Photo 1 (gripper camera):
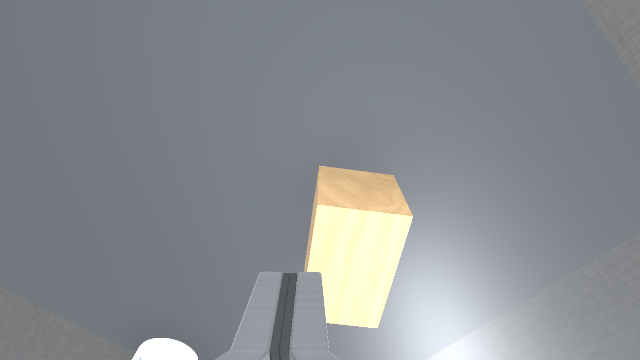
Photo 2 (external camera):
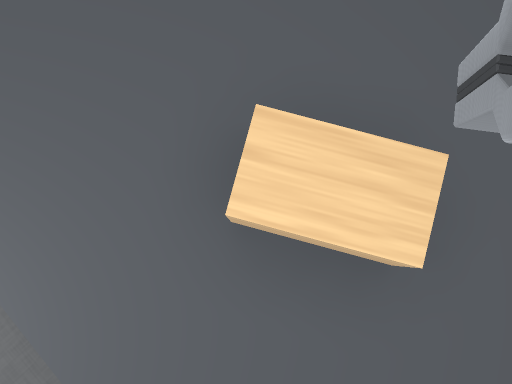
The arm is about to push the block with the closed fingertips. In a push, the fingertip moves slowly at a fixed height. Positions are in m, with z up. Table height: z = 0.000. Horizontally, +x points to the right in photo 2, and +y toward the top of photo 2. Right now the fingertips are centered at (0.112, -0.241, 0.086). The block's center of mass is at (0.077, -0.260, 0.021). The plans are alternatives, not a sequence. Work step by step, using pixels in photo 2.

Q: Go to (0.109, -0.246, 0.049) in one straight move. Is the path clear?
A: Path of the gripper's tip: (487, 98) to (433, 144)
Height above the table: 0.086 m to 0.049 m
Nothing is in the way.
Answer: Yes

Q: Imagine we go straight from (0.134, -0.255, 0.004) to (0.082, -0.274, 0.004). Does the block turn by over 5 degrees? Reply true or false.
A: Center of mass: (329, 191)
Path: (457, 185) to (338, 229)
Looking along the push, its line passes 0.016 m left of the center of mass.
Pushing on the left turns it clockwise.
Answer: true

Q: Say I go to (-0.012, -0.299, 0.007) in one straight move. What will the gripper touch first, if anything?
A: Path of the gripper's tip: (487, 98) to (112, 288)
Height above the table: 0.086 m to 0.007 m
After 0.089 m, a finger hits the block at (263, 222).
Answer: The block

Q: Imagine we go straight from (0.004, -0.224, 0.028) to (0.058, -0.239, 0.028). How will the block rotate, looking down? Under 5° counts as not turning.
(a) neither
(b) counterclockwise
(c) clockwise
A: Center of mass: (329, 191)
Path: (145, 98) to (283, 135)
Looking along the push, its line passes 0.016 m left of the center of mass.
Pushing on the left turns it clockwise.
Answer: c

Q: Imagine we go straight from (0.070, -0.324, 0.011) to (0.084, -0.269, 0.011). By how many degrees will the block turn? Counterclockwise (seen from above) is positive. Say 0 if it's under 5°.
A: Center of mass: (329, 191)
Path: (310, 353) to (345, 217)
Looking along the push, its line passes 0.010 m right of the center of mass.
Pushing on the right turns it counterclockwise.
Answer: 15

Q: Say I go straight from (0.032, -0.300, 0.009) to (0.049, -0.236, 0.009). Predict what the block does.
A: Center of mass: (329, 191)
Path: (217, 291) to (259, 138)
Looking along the push, its line passes 0.033 m left of the center of mass.
Pushing on the left turns it clockwise.
Answer: It slides, and turns clockwise by about 55° (seen from above).

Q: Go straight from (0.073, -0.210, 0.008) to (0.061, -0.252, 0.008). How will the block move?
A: Center of mass: (329, 191)
Path: (314, 80) to (288, 177)
Looking along the push, its line passes 0.017 m right of the center of mass.
Pushing on the right turns it counterclockwise.
Answer: It slides, and turns counterclockwise by about 40° (seen from above).

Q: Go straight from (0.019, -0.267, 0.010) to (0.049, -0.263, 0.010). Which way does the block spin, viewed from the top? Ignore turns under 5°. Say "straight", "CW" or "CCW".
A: Center of mass: (329, 191)
Path: (187, 211) to (259, 202)
The line of the push goes through the center of mass.
That leaves almost no lever to turn it.
Answer: straight
